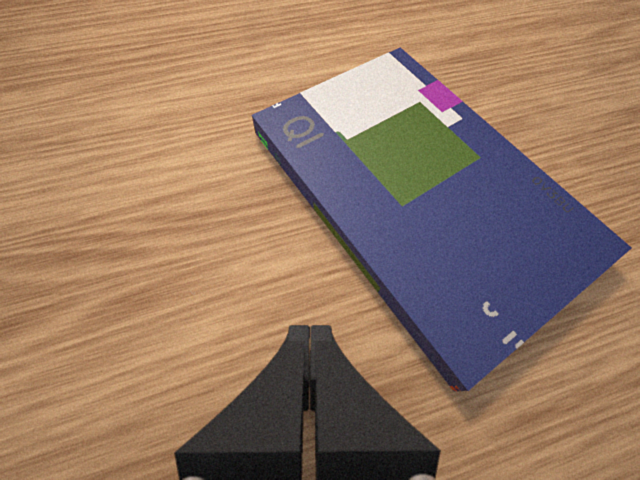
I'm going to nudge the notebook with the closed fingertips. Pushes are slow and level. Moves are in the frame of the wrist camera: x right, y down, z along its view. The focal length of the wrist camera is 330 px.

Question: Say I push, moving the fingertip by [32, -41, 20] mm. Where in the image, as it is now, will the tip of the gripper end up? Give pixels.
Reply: [393, 218]

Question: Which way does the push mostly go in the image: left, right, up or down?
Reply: up

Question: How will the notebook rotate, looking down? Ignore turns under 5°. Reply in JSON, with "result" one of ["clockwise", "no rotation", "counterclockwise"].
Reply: {"result": "no rotation"}

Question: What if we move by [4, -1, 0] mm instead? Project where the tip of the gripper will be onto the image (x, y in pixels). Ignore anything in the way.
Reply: [323, 336]

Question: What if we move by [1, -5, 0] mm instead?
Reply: [313, 322]

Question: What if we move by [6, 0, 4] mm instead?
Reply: [327, 336]

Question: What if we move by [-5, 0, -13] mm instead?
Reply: [291, 352]
